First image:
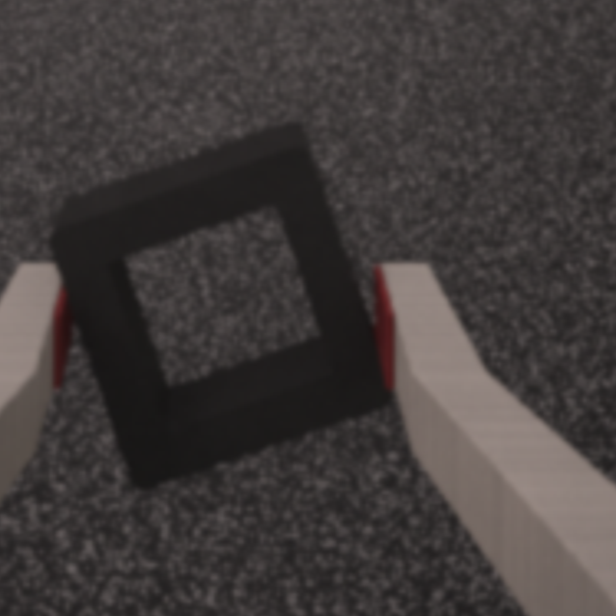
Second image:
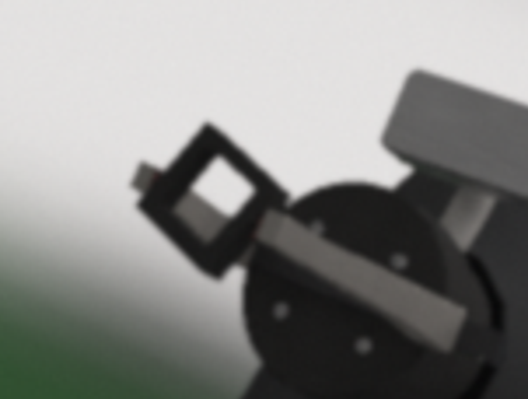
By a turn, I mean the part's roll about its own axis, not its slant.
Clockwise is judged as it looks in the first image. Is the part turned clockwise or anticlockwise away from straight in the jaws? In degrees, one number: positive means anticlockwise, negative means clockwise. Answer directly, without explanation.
19
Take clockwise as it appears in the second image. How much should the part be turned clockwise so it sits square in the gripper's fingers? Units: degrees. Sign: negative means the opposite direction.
-19
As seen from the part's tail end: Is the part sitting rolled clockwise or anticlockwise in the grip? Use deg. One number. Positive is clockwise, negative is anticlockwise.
-19
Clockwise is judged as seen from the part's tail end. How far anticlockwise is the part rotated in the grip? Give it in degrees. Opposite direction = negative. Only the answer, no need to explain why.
19
